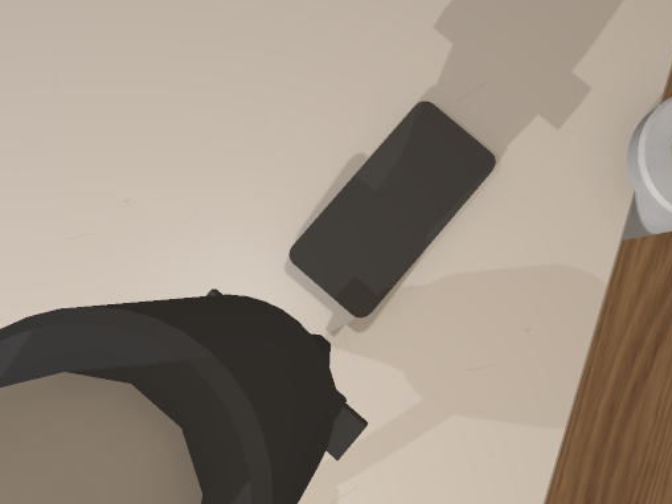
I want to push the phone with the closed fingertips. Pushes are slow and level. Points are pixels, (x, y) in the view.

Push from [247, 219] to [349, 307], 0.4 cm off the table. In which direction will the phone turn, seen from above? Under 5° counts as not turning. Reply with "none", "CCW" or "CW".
CCW
